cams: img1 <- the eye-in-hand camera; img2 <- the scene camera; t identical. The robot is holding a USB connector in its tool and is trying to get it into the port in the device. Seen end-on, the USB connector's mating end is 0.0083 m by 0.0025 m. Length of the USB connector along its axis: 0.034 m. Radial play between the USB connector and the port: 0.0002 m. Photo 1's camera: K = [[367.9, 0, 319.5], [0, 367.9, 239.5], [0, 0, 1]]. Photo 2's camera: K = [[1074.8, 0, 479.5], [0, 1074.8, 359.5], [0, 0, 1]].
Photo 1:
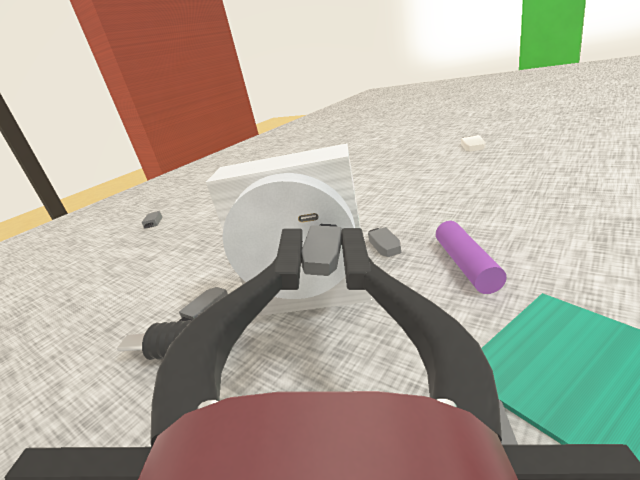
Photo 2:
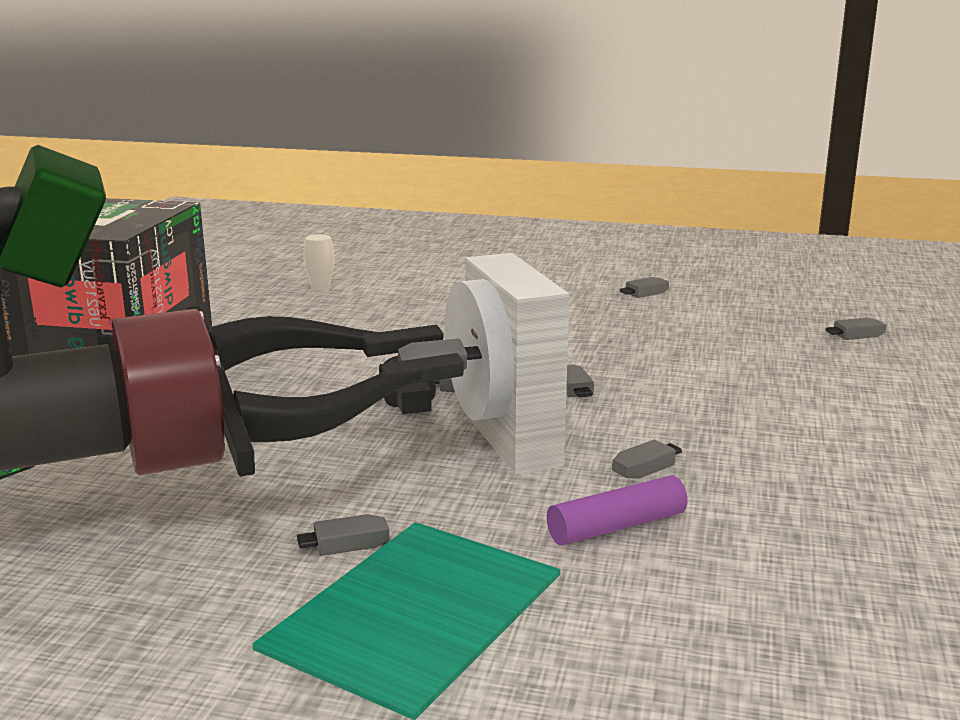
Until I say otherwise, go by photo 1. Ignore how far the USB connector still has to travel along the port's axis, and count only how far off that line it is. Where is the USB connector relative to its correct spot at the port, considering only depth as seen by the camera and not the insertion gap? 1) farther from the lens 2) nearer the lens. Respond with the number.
1
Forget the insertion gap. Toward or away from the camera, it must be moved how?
Toward the camera
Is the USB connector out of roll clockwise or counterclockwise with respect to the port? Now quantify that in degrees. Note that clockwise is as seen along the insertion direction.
11° clockwise
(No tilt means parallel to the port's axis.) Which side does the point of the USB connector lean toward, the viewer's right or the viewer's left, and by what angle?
The viewer's right, 5°
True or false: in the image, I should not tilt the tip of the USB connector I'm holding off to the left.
False
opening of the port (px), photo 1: [308, 217]
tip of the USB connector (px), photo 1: [328, 226]
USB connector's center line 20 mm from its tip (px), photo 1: [322, 249]
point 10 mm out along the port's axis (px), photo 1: [306, 227]
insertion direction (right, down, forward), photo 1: [0.05, -0.47, 0.88]
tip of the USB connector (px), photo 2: [479, 352]
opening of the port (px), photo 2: [474, 334]
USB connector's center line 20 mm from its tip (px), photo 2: [433, 356]
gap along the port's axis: 0.5 mm
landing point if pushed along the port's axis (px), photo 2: [480, 352]
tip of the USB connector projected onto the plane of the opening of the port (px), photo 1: [328, 225]
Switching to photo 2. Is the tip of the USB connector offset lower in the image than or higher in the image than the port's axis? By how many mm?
8.0 mm lower
